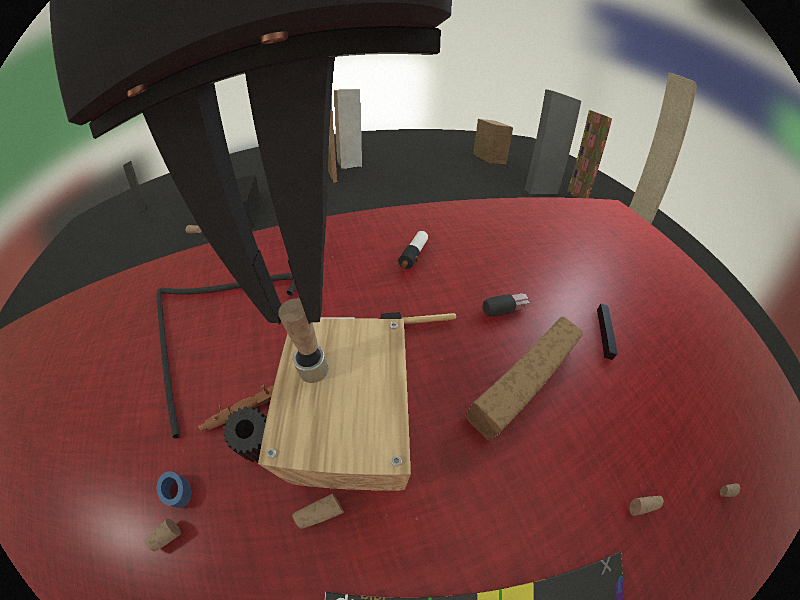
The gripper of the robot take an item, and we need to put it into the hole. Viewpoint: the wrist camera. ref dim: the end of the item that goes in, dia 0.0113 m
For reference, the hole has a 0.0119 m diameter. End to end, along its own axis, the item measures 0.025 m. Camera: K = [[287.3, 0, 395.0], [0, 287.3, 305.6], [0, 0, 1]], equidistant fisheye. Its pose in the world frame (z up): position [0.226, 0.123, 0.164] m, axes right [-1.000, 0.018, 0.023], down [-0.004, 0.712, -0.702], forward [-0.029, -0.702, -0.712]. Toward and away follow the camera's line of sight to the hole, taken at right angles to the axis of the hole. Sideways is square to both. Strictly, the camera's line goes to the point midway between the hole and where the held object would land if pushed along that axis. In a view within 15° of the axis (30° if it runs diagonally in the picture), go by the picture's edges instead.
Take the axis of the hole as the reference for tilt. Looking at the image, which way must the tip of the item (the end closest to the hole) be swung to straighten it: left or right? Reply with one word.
left

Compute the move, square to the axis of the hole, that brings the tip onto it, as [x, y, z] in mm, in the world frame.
[0.1, 2.9, 0.0]

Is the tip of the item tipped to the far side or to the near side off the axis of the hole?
far side

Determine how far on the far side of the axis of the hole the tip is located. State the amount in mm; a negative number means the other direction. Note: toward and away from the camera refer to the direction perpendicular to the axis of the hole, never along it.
2.6

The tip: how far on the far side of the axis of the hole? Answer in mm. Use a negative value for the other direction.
2.6

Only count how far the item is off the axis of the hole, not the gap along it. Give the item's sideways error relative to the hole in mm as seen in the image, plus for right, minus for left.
+1.3 mm

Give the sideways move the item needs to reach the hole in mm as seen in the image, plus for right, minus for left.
-1.3 mm

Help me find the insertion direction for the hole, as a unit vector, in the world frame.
[0.00, 0.00, -1.00]
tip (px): [307, 346]
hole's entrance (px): [308, 356]
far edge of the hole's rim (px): [304, 346]
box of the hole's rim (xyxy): [295, 345, 320, 367]
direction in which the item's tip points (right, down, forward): [0.00, 0.66, 0.75]
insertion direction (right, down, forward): [-0.02, 0.70, 0.71]
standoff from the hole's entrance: 3.8 mm
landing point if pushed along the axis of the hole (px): [309, 351]
